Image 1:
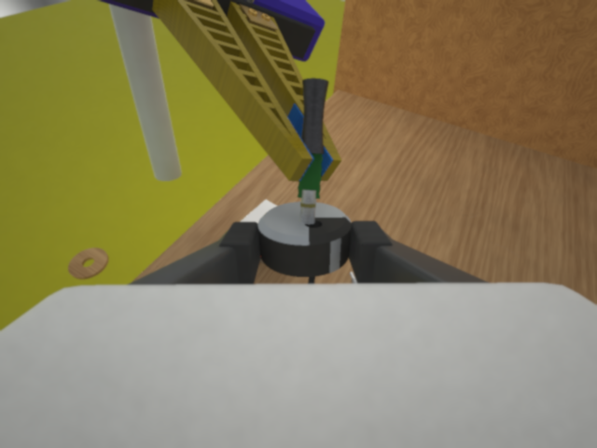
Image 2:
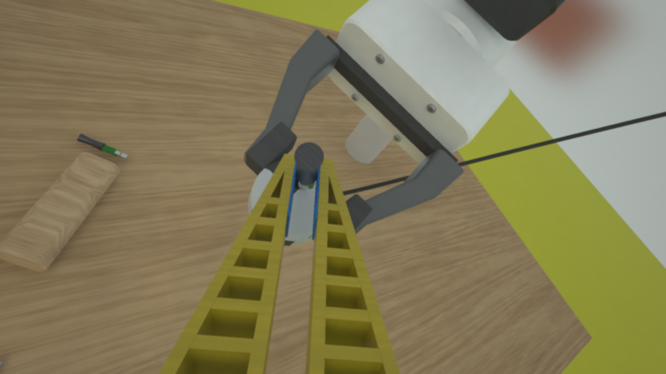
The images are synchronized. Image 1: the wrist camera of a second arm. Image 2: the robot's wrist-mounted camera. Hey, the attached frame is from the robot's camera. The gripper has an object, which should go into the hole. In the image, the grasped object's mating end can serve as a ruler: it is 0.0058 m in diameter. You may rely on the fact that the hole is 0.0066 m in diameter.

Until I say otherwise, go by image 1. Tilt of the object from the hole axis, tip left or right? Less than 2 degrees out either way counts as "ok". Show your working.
Tip at (307, 222)
30 mm back along its center line: (312, 140)
If it were straight, that would be at (307, 142)
The difference has a component of 4.8 px right
At about 2.89 px/mm, that's 4.8 / 2.89 = 1.7 mm
Its tail end leans asin(1.7 / 30) = 3° that way, so its tip points left
=> Left

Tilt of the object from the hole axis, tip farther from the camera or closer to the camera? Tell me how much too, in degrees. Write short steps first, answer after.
If it were straight, the object would be seen about 64° from end-on
It's seen about 78° from end-on
Its tail end leans 78 - 64 = 14° farther from the camera, so its tip points closer to the camera
=> 14 degrees closer
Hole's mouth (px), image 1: (313, 223)
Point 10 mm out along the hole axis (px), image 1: (313, 199)
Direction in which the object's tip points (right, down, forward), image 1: [-0.05, 0.98, 0.21]
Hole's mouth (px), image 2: (299, 182)
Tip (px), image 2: (305, 184)
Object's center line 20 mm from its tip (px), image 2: (306, 175)
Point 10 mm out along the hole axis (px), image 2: (305, 174)
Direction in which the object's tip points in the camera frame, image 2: [-0.10, 0.17, 0.98]
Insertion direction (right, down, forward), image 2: [-0.30, 0.29, 0.91]
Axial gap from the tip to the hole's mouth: 0.8 mm
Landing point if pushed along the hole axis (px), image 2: (304, 185)
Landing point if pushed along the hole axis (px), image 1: (307, 224)
